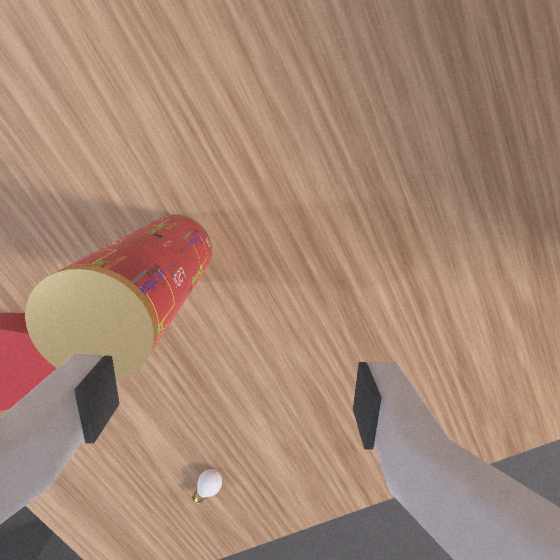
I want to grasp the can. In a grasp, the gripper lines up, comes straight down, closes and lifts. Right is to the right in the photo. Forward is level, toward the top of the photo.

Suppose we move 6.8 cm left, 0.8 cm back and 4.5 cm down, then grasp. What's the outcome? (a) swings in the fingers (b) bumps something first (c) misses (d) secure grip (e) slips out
c

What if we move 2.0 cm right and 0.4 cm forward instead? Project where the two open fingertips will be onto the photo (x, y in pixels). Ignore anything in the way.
[190, 368] and [431, 374]

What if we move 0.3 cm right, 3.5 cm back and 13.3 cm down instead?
[217, 301] and [314, 304]

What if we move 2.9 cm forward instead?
[97, 279] and [363, 286]

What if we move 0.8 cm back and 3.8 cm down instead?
[164, 337] and [333, 341]

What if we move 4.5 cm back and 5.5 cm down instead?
[184, 388] and [323, 392]

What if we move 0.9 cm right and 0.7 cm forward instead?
[144, 356] and [389, 362]

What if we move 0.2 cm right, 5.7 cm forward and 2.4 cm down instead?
[130, 157] and [360, 165]
